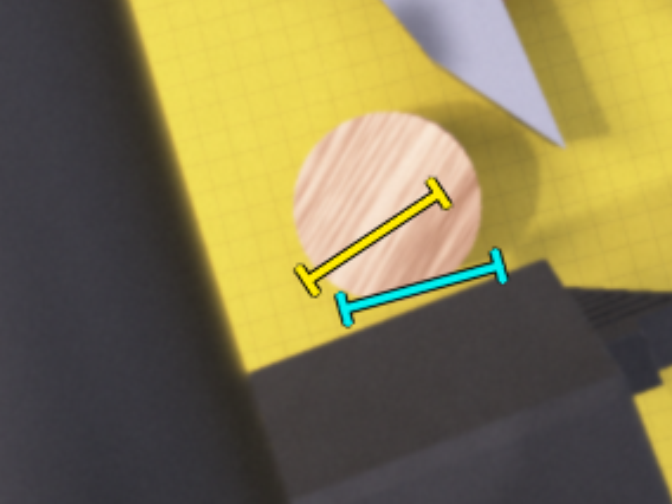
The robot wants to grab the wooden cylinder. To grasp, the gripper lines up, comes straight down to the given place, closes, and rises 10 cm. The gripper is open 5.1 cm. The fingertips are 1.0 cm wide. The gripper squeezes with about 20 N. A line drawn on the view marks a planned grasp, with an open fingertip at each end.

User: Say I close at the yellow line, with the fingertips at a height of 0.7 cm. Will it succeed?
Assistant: No.
